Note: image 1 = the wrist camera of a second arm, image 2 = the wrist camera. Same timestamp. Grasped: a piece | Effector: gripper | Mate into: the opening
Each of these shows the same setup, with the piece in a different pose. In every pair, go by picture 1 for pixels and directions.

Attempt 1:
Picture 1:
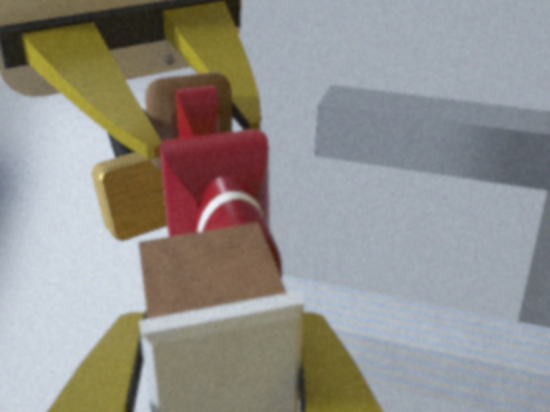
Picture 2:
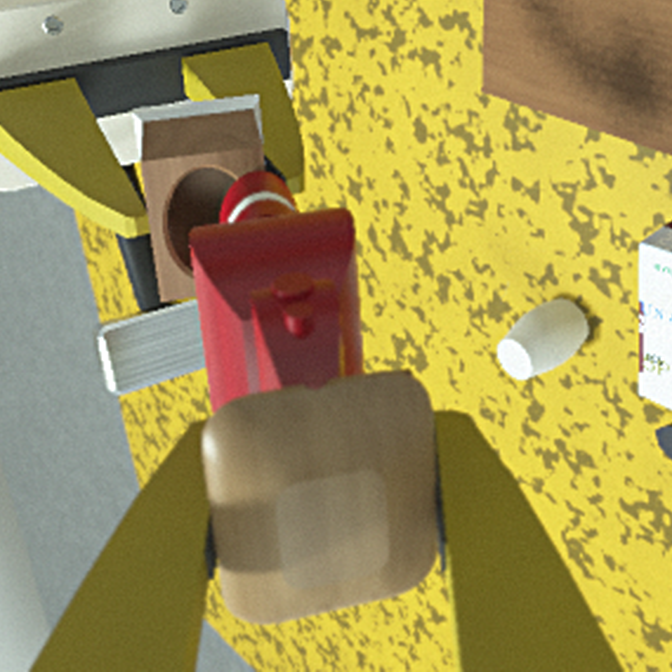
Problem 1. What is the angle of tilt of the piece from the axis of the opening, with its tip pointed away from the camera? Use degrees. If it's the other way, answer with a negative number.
-4
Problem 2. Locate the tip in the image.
x=247, y=278
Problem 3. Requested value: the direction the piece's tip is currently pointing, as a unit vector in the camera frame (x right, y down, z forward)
[0.24, 0.41, -0.88]

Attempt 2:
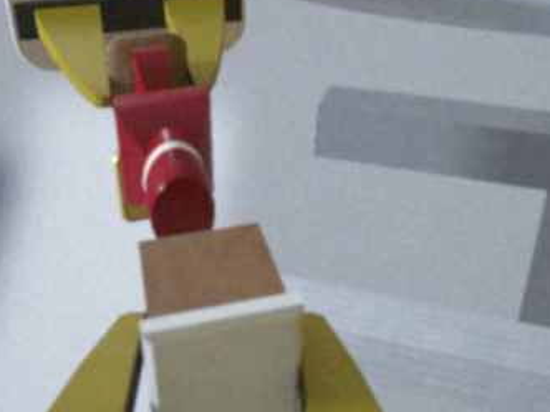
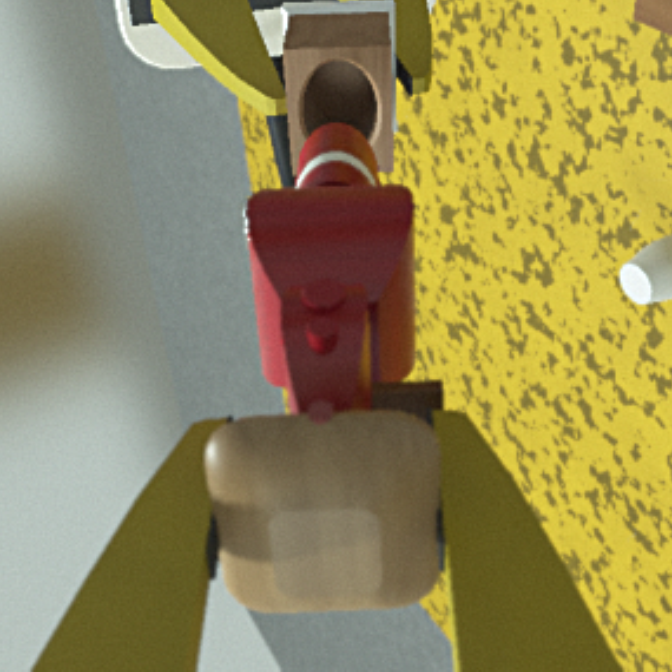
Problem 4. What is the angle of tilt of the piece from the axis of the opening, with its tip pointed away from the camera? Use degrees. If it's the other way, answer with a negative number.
0
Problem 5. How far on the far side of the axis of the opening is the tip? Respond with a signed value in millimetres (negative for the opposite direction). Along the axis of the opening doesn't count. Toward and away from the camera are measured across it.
0
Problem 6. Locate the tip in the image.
x=183, y=217
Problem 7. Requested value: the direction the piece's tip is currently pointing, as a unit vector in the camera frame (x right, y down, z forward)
[0.25, 0.47, -0.85]

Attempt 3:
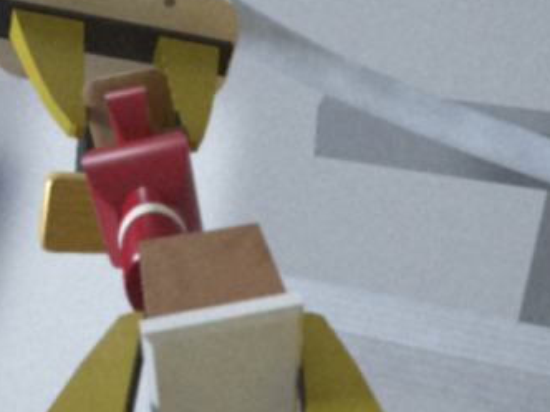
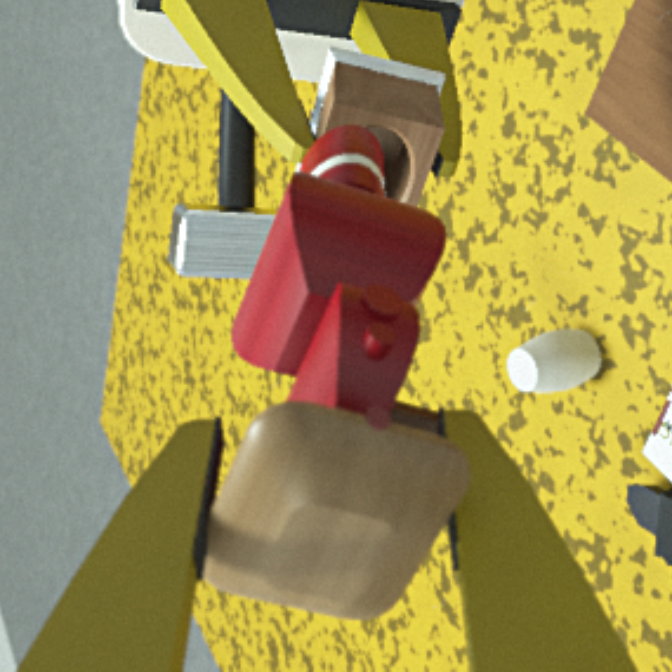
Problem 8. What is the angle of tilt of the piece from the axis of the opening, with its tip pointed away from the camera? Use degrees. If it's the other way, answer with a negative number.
0
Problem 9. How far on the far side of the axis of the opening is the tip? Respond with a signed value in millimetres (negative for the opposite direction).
+4
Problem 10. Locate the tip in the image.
x=162, y=289
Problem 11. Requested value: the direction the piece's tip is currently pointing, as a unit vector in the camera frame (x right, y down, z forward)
[0.25, 0.47, -0.85]
